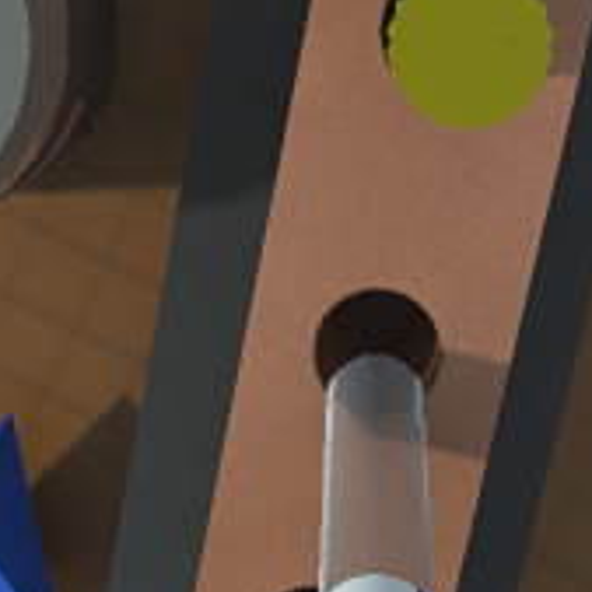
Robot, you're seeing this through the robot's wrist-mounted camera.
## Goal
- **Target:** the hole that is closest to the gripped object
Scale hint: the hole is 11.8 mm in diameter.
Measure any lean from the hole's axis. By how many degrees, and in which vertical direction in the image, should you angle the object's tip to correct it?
17° down

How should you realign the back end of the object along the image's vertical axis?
Tilt it up

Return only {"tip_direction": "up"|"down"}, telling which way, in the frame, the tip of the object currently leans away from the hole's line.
{"tip_direction": "up"}

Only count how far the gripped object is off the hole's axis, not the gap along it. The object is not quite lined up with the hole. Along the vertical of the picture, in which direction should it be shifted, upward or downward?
Upward

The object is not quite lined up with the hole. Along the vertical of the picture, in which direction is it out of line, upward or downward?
Downward
